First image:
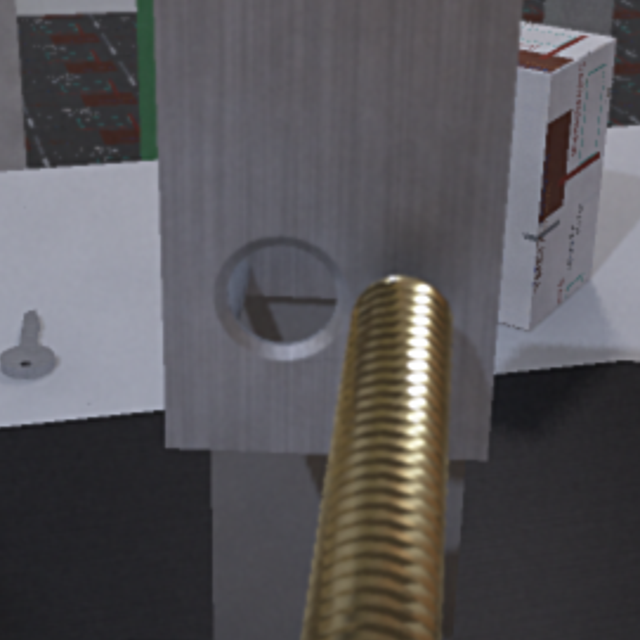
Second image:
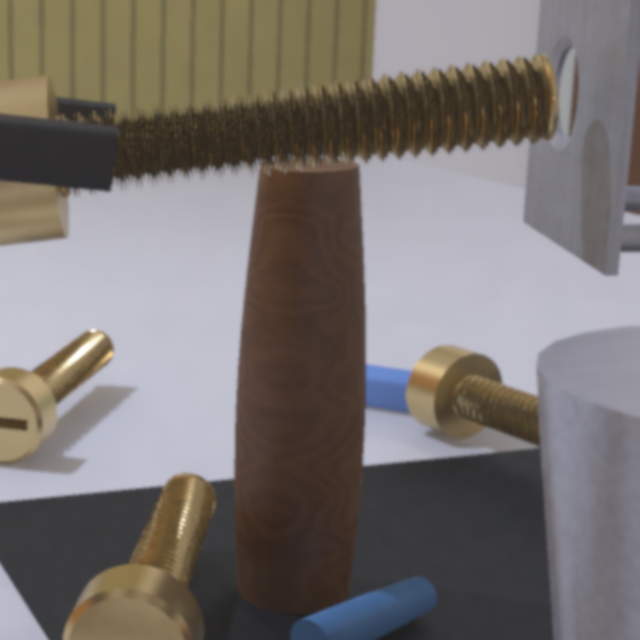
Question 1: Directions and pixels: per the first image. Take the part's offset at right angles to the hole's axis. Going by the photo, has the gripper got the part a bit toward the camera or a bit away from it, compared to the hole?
A bit toward the camera, 2 mm.

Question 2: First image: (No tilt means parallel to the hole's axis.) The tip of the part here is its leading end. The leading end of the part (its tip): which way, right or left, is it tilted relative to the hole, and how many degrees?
Right, 2°

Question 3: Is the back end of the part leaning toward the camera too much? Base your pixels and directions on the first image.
No

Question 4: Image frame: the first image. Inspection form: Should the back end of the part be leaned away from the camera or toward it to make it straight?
The back end should be leaned 7° toward the camera.

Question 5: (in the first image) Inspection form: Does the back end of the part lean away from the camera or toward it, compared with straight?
The back end leans 7° away from the camera.

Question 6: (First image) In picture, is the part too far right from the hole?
Yes

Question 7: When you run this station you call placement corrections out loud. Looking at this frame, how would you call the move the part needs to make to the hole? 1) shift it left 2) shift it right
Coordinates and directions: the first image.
1

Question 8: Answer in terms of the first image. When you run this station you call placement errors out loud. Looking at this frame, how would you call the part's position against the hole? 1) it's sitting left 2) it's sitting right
2
